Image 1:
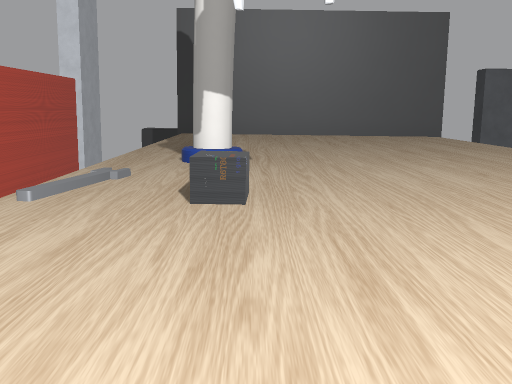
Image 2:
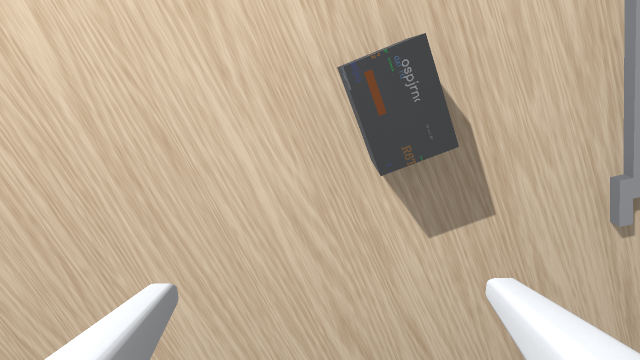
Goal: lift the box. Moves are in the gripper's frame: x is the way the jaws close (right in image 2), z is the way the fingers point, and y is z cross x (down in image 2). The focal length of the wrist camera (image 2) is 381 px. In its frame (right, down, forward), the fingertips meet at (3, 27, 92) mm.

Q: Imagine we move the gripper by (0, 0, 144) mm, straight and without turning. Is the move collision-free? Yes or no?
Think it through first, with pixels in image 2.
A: Path of the gripper's tip: (332, 290) to (321, 155)
Height above the table: 162 mm to 18 mm
After 124 mm, a finger hits the box at (391, 167).
Answer: No
